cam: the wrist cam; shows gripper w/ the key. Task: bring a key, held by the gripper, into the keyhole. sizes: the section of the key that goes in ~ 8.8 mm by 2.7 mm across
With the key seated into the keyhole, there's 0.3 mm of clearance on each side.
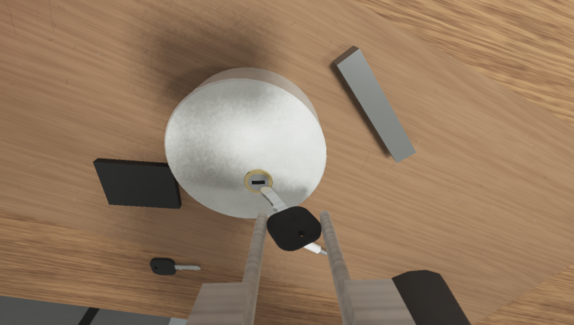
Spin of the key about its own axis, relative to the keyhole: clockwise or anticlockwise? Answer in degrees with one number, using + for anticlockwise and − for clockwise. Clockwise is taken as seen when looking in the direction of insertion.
-1
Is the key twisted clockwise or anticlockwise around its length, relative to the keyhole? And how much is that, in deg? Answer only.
clockwise, 1°
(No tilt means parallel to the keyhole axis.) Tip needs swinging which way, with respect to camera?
Toward the camera.
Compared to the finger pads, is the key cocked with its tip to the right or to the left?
left
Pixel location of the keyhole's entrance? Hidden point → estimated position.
(258, 182)
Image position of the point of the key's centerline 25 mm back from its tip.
(279, 209)
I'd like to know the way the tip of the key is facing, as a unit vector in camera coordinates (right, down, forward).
[-0.49, -0.43, 0.76]
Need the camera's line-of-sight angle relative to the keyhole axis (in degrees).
37°
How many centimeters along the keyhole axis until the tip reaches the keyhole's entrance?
0.68 cm
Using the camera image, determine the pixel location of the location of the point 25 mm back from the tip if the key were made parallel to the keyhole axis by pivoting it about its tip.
(259, 214)
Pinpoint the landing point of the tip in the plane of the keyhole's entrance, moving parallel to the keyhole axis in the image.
(263, 182)
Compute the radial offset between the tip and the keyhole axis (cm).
0.36 cm
